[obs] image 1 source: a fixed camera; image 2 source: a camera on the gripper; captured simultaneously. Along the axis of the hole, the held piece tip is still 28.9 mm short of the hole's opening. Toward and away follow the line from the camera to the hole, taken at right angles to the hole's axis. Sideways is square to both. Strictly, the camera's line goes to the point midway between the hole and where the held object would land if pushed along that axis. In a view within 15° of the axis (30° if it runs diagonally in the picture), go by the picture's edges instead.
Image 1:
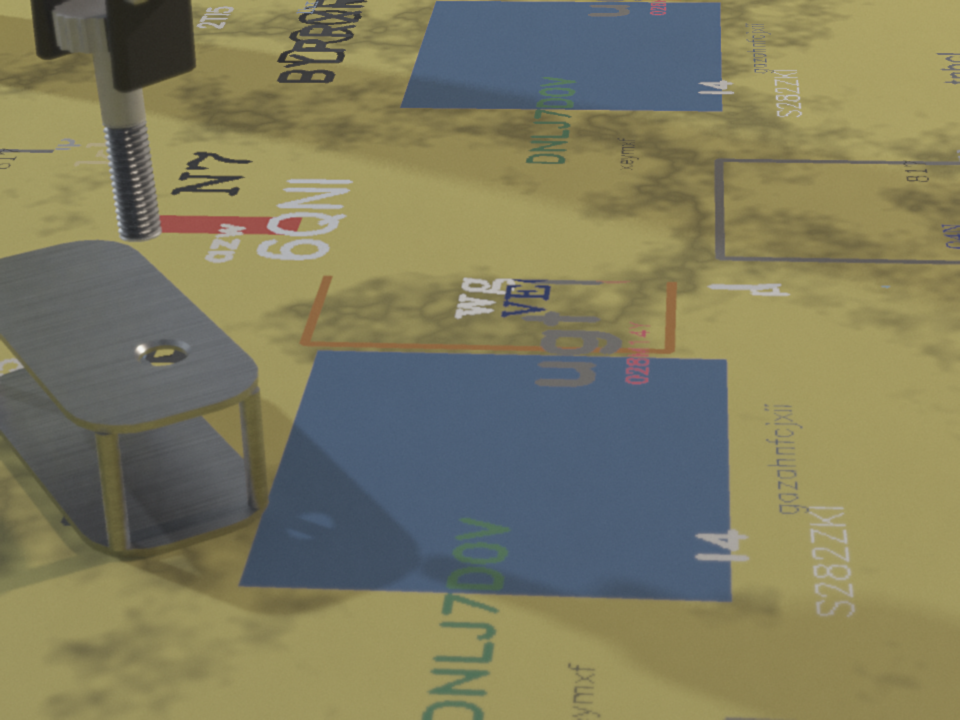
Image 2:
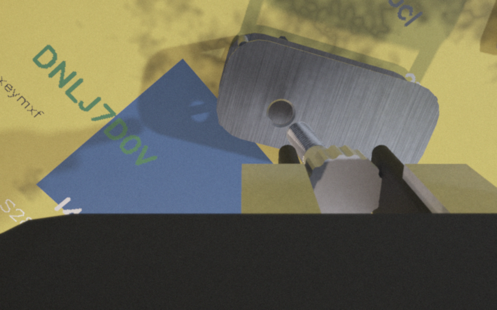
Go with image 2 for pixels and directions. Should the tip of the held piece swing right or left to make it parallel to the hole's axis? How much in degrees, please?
Right, 4°
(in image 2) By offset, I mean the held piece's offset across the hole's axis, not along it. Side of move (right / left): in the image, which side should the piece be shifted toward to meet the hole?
Left
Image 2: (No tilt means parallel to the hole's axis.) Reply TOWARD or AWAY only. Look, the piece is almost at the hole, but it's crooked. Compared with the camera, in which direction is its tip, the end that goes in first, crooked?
TOWARD
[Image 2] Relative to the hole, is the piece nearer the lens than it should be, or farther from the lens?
Farther
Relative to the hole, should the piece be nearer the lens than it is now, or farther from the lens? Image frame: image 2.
Nearer
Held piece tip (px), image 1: (140, 235)
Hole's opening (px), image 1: (162, 352)
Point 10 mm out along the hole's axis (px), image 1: (158, 314)
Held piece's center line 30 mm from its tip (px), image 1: (122, 109)
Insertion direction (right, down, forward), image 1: [0.02, 0.89, 0.46]
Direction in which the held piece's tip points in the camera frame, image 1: [0.07, 0.92, 0.39]
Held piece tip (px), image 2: (298, 132)
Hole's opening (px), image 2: (280, 113)
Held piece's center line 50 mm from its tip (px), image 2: (338, 188)
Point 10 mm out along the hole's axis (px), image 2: (283, 119)
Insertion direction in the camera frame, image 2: [-0.04, -0.35, 0.94]
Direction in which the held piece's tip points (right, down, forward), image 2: [-0.13, -0.37, 0.92]
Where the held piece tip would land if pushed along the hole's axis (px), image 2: (289, 113)
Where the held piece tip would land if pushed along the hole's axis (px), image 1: (152, 347)
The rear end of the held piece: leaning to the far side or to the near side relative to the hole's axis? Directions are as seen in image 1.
Far side
